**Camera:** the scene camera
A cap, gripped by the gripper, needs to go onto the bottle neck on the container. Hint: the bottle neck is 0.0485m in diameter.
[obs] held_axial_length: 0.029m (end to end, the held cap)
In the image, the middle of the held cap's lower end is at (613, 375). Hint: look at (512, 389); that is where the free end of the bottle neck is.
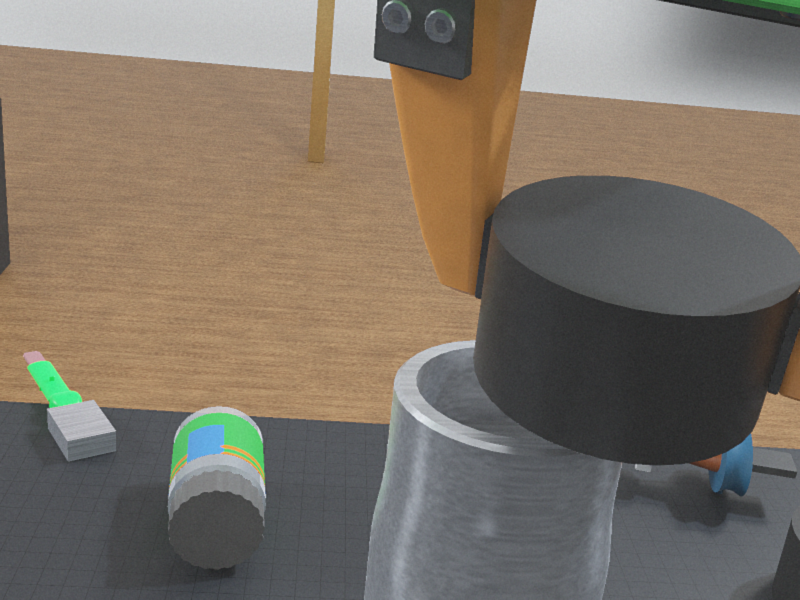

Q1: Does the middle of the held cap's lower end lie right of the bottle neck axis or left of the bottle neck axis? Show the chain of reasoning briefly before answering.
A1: Lower end at (613, 375), bottle neck at (512, 389)
Gap along the axis ≈ 10.8 mm
Pushed straight on, it lands at (604, 424)
Its miss has a component of 95.9 px right
Scale that way ≈ 5.1 px/mm
Offset = 95.9 / 5.1 = 18.8 mm
=> Right
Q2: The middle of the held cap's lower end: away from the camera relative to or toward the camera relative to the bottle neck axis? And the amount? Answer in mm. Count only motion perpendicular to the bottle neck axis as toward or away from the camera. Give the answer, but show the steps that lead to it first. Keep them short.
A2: Lower end at (613, 375), bottle neck at (512, 389)
Gap along the axis ≈ 10.8 mm
Pushed straight on, it lands at (604, 424)
Its miss has a component of 18.0 px toward the camera
Scale that way ≈ 2.3 px/mm
Offset = 18.0 / 2.3 = 7.8 mm
=> Toward, 7.8 mm
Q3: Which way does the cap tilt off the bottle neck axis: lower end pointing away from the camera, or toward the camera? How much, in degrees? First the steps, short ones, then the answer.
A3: If it were straight, the cap would be seen about 65° from end-on
It's seen about 58° from end-on
Its tail end leans 65 - 58 = 7° toward the camera, so its lower end points away from the camera
=> Away, 7°
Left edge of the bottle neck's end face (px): (402, 368)
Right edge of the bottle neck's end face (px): (627, 410)
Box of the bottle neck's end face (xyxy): [399, 340, 627, 449]
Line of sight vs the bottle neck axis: 63°
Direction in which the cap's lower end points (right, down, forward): [-0.08, 0.86, 0.50]
